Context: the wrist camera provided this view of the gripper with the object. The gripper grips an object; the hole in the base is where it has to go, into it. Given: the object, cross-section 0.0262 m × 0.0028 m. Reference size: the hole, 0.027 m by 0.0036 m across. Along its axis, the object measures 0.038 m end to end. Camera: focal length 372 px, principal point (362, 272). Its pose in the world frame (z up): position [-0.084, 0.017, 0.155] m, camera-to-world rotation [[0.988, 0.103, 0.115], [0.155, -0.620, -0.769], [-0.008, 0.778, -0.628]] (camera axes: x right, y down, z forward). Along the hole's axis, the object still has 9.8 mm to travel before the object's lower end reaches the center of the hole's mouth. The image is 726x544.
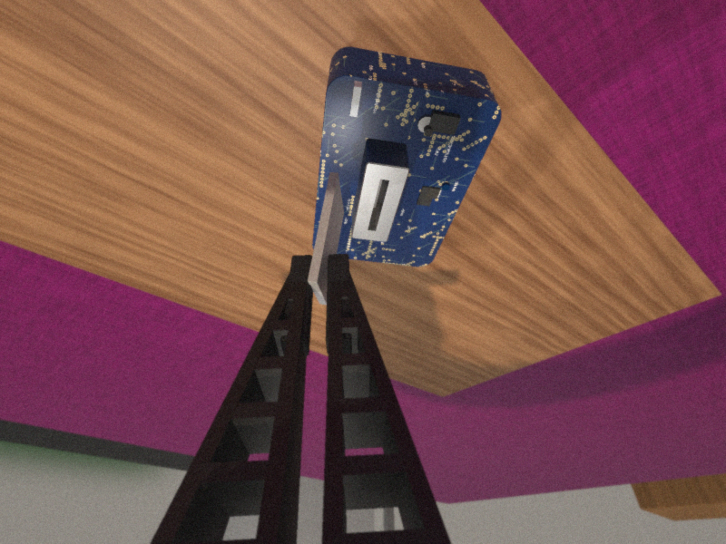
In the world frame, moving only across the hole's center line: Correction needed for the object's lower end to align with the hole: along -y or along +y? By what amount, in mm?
12.1 mm -y
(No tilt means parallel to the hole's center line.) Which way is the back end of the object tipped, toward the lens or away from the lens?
Away from the lens
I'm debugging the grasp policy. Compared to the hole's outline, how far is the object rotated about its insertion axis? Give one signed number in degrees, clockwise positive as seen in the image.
-9°
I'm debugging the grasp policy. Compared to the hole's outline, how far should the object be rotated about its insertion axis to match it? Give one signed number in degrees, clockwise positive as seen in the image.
9°
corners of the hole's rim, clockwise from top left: (380, 179), (389, 180), (375, 231), (367, 230)
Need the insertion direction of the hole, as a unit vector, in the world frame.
[0.00, 0.00, -1.00]
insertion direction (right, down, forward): [0.01, -0.78, 0.63]
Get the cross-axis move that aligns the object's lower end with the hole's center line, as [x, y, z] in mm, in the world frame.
[17.0, -12.1, 0.0]
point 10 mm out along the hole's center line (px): (378, 224)
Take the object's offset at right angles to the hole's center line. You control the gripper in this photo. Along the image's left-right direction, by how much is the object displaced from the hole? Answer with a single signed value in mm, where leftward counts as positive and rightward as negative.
+15.3 mm
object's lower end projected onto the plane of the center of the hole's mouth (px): (339, 176)
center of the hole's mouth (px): (377, 206)
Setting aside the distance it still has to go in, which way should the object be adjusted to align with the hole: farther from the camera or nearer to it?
Farther
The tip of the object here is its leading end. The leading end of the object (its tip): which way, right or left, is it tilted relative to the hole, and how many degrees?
Right, 7°
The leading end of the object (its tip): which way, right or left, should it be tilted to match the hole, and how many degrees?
Left, 7°
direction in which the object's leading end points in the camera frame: [0.14, -0.93, 0.33]
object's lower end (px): (337, 193)
